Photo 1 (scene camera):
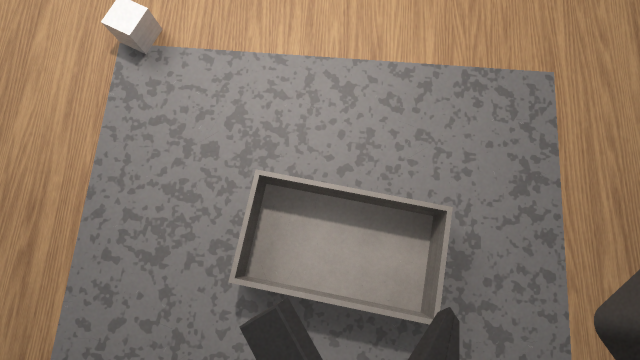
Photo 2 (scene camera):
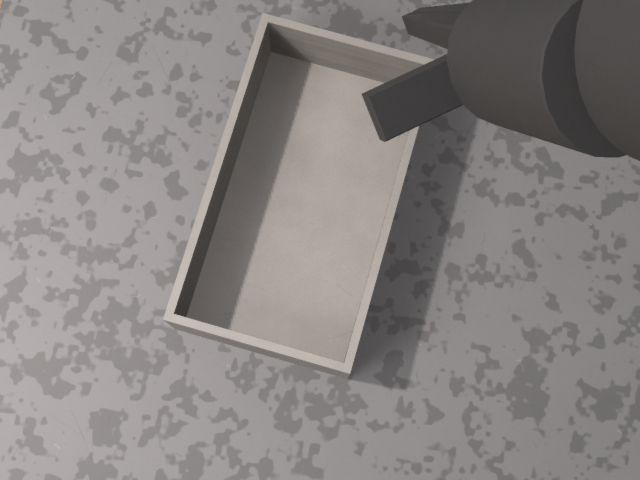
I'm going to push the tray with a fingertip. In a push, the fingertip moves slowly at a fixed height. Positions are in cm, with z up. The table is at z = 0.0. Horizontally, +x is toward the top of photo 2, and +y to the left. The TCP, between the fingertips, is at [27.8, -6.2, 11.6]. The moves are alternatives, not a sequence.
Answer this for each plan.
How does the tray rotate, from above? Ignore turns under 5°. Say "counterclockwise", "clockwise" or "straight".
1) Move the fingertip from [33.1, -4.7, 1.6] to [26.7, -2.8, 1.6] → straight
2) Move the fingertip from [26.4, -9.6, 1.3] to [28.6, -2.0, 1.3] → counterclockwise
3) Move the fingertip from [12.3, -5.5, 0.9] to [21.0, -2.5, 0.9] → clockwise
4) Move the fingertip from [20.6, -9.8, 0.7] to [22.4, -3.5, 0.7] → straight
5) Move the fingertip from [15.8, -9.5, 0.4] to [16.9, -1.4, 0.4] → clockwise
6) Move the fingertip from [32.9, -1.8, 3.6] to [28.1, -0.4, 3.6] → counterclockwise
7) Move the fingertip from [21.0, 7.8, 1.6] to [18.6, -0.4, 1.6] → counterclockwise
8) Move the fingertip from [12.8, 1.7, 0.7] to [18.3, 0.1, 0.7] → straight
